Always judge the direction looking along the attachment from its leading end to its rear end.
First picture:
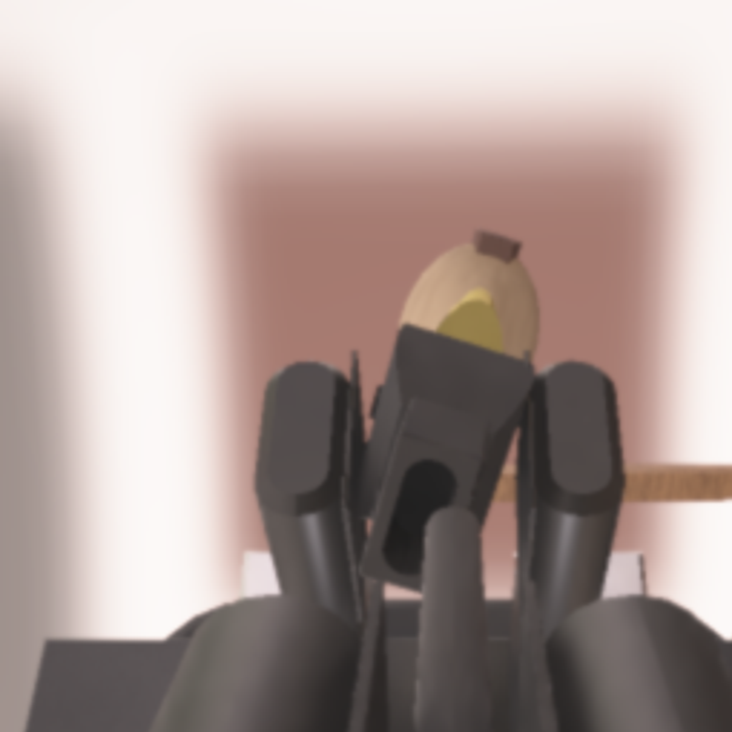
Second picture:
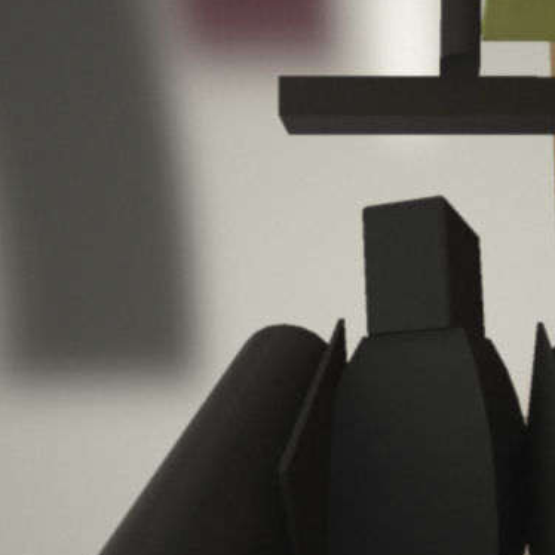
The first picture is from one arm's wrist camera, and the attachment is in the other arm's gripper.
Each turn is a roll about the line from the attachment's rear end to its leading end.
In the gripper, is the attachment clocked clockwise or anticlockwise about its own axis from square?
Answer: Clockwise
